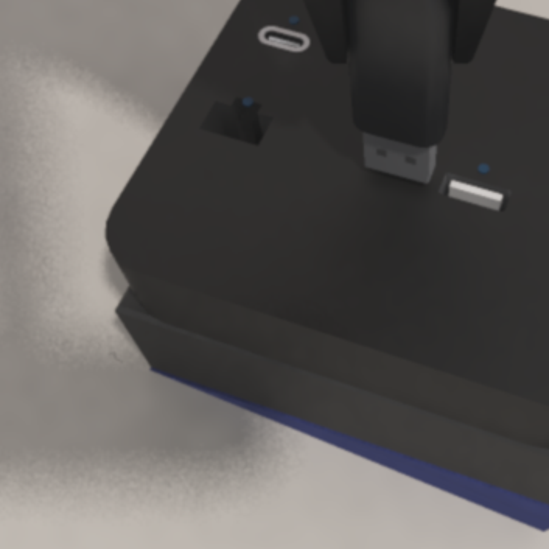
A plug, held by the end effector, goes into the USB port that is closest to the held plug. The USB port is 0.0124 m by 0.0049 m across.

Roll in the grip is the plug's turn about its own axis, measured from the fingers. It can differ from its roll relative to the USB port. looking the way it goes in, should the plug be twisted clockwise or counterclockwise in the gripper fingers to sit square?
counterclockwise

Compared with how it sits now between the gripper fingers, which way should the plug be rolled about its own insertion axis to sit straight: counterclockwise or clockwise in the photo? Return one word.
counterclockwise

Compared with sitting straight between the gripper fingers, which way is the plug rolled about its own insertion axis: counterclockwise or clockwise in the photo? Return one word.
clockwise

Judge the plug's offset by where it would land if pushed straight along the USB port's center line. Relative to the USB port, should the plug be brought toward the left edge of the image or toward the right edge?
It should be brought toward the right edge.

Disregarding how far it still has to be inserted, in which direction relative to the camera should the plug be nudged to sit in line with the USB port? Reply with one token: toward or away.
toward
